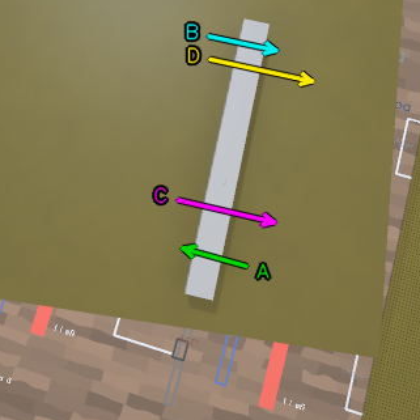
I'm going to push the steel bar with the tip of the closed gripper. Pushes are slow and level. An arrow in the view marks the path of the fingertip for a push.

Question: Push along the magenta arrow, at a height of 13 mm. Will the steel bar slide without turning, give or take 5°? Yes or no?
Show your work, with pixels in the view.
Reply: The push goes from (178, 200) to (273, 222).
In the view, it goes mostly right.
The center of mass is at (228, 153).
The push's line passes below the center of mass.
Pushing right, below the center of mass, turns it counterclockwise.
Answer: No
